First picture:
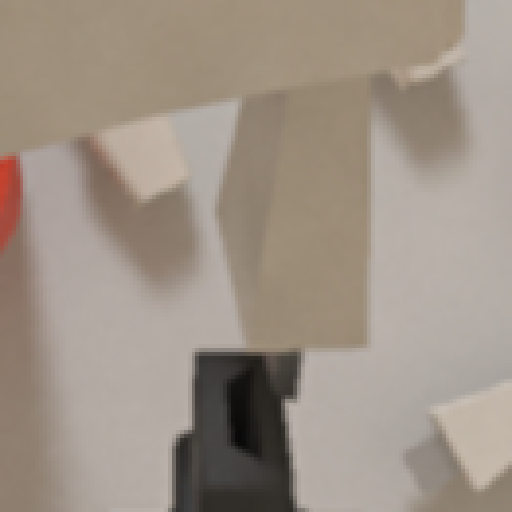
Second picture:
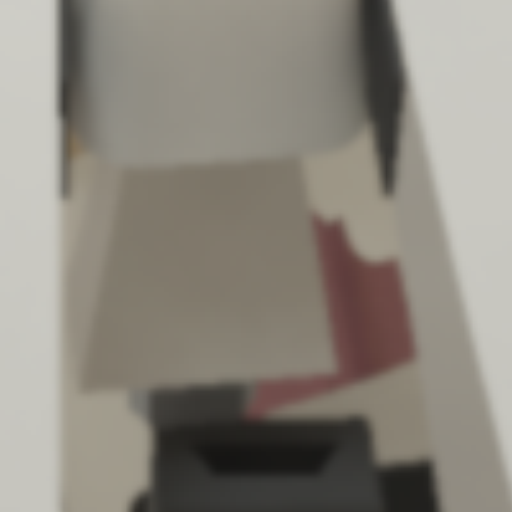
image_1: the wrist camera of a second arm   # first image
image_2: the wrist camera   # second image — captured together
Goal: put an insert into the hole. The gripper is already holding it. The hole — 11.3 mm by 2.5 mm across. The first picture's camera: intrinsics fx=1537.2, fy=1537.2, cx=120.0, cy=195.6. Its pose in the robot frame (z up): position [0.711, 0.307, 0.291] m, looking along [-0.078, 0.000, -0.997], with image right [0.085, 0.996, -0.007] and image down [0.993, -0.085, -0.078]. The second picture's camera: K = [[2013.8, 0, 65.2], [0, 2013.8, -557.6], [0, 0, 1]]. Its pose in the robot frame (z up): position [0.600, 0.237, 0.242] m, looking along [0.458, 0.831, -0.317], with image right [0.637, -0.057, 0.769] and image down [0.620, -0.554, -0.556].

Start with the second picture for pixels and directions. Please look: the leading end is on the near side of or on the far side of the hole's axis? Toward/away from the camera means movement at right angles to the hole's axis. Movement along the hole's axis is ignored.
Far side

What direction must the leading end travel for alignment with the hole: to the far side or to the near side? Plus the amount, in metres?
0.002 m to the near side

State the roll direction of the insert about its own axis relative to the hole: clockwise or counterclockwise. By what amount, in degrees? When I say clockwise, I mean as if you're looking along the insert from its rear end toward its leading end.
5° counterclockwise
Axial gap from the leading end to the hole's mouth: 0.001 m
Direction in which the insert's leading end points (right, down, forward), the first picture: [-0.03, 0.82, 0.58]

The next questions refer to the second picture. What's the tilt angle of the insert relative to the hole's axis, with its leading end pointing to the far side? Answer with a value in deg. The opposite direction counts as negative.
-2
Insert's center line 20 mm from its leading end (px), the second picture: (202, 219)
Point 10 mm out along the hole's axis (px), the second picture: (272, 369)
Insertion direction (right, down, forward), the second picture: [0.00, 0.87, 0.49]
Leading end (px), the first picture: (276, 365)
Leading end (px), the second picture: (193, 414)
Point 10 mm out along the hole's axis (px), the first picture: (248, 316)

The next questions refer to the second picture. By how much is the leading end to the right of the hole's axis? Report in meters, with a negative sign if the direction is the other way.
-0.005

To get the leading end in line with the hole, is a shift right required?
Yes
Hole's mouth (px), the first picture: (242, 412)
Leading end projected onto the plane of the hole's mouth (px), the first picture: (276, 371)
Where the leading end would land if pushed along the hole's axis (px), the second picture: (193, 420)
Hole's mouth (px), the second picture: (265, 459)
